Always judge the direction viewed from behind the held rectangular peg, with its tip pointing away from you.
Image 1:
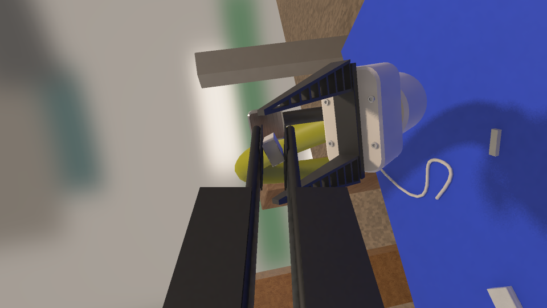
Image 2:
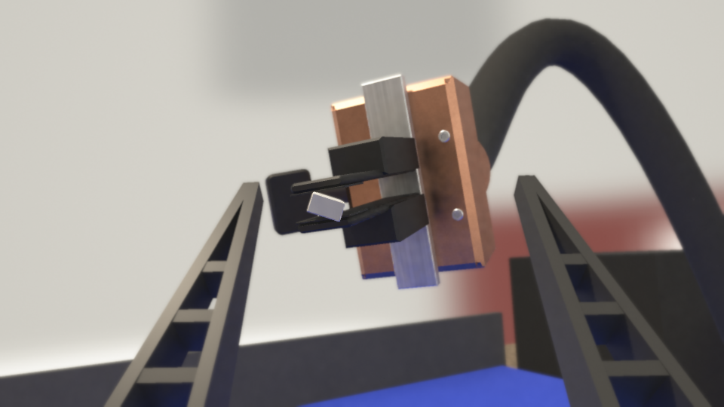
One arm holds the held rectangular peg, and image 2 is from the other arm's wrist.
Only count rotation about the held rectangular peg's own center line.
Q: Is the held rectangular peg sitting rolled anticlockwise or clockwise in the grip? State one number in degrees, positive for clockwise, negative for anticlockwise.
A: -28
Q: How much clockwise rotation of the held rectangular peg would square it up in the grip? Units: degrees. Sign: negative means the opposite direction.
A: +28
